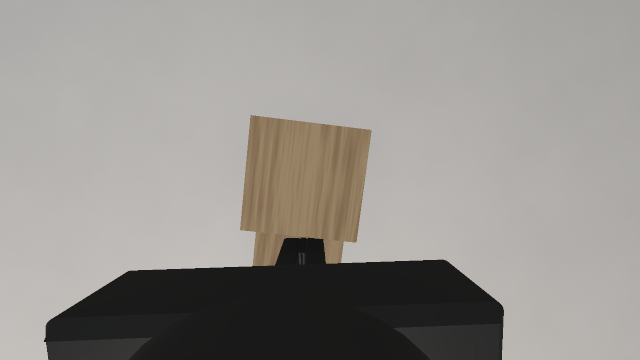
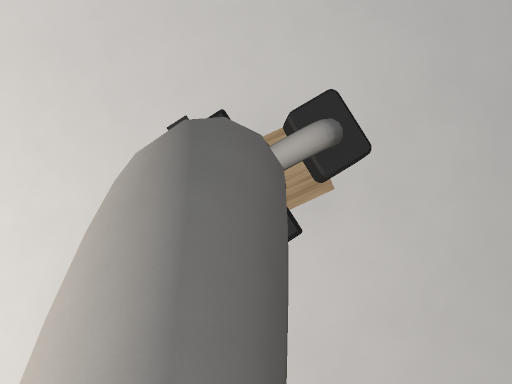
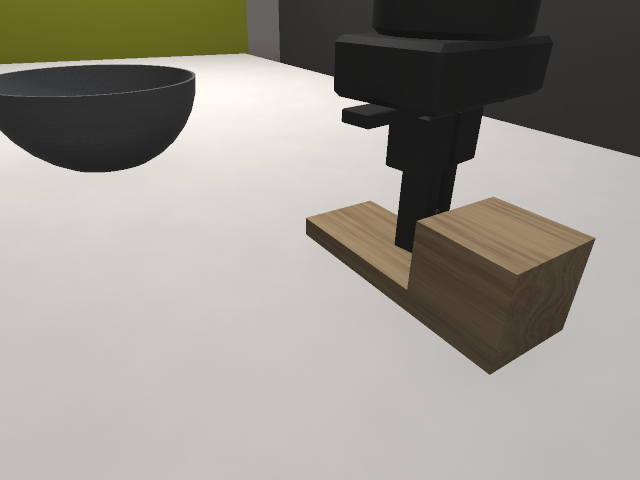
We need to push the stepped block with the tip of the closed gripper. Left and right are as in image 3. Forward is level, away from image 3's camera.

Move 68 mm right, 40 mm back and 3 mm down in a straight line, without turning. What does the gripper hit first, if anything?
The stepped block
